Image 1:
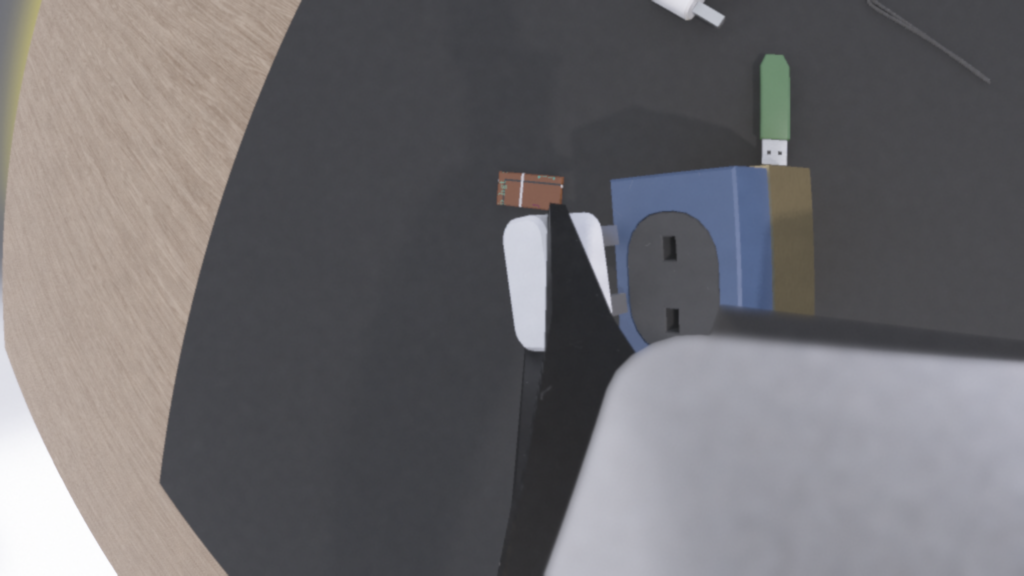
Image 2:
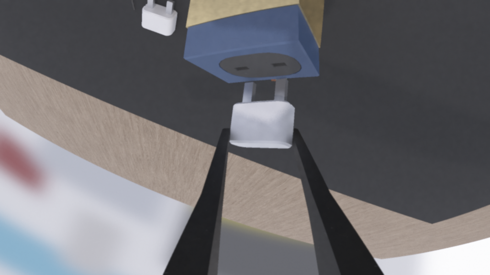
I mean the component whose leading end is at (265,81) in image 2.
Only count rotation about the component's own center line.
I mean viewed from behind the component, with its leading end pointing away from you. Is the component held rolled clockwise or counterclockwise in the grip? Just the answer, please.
counterclockwise
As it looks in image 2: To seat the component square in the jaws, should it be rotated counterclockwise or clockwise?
clockwise
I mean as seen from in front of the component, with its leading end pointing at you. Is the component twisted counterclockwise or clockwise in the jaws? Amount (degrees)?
31° clockwise
